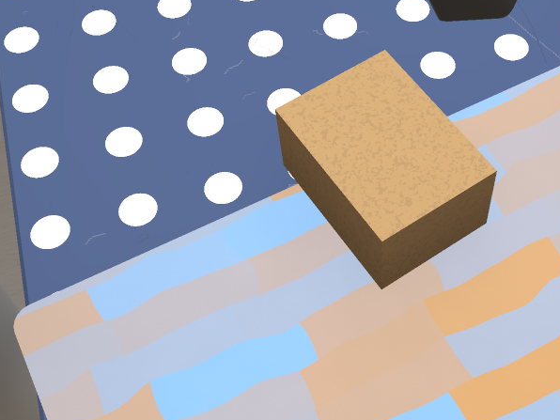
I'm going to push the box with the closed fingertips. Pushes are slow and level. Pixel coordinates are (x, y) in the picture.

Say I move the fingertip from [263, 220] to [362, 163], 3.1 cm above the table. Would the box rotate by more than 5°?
No
